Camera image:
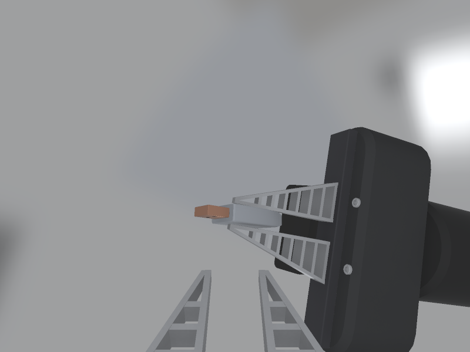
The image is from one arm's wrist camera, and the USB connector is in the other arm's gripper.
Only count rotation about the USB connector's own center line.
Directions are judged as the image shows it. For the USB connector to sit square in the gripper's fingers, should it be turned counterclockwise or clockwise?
Clockwise
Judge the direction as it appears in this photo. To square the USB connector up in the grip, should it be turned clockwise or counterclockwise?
Clockwise
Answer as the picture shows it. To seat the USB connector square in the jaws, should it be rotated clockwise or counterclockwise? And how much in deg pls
Clockwise, 10 degrees
